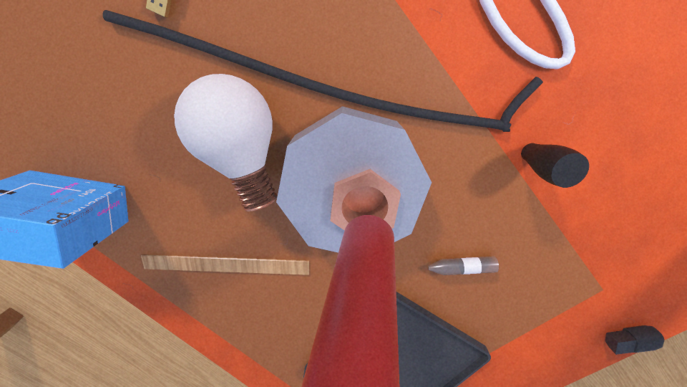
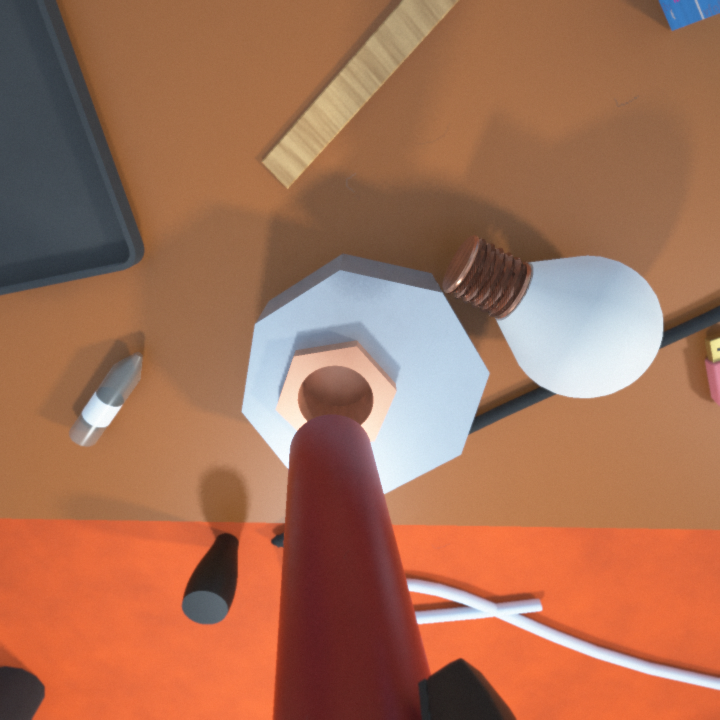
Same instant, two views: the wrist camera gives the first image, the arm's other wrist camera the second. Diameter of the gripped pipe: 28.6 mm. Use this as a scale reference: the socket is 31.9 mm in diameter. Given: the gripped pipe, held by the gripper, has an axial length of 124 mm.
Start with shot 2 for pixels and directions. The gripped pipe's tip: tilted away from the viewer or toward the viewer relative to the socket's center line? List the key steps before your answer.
If it were straight, the gripped pipe would be seen about 33° from end-on
It's seen about 28° from end-on
Its rear end leans 33 - 28 = 5° toward the viewer, so its tip points away from the viewer
Final answer: Away
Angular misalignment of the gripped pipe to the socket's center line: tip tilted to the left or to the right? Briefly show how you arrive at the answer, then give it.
Tip at [330, 452]
50 mm back along its center line: [339, 546]
If it were straight, that would be at [319, 559]
The difference has a component of 18.6 px to the right
At about 3.9 px/mm, that's 18.6 / 3.9 = 4.8 mm
Its rear end leans asin(4.8 / 50) = 6° that way, so its tip points to the left
Final answer: Left
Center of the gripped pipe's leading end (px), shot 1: [368, 237]
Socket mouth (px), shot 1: [364, 207]
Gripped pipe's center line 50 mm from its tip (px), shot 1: [361, 297]
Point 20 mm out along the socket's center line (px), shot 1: [366, 221]
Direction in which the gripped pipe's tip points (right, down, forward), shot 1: [0.13, -0.36, 0.92]
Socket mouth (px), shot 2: [335, 400]
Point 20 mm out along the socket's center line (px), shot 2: [333, 424]
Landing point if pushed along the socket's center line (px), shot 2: [336, 400]
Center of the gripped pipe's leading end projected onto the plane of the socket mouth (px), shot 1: [364, 207]
